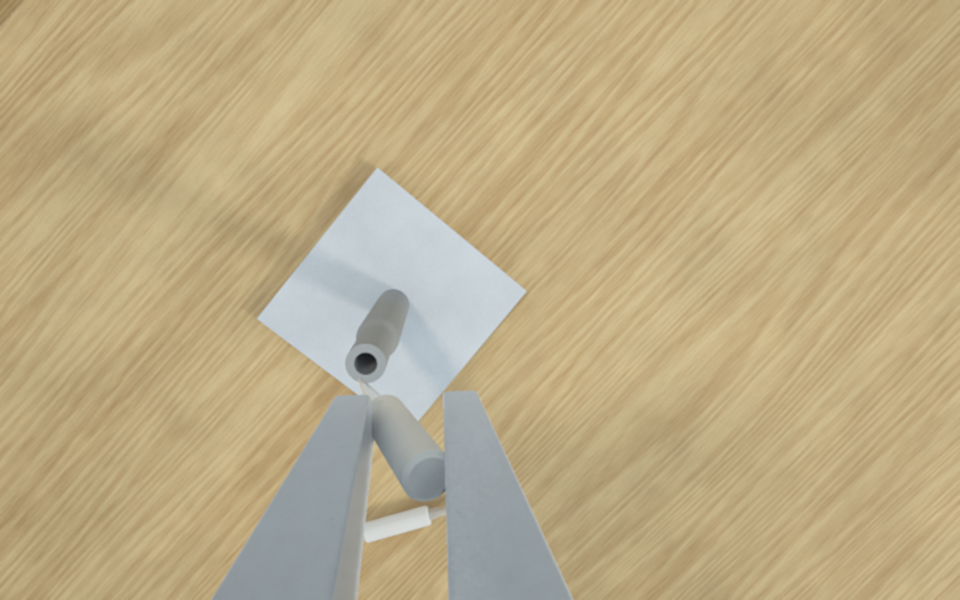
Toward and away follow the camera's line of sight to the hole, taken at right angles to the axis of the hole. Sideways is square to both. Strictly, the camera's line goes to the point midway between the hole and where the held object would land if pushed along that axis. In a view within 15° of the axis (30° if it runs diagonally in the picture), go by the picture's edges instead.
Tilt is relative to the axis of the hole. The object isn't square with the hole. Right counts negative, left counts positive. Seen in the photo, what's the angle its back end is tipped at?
-17°
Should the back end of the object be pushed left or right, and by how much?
Left, 17°
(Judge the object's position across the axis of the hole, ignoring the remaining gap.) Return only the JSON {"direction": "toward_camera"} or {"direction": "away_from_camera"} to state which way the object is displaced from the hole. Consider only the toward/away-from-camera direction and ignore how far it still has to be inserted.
{"direction": "away_from_camera"}
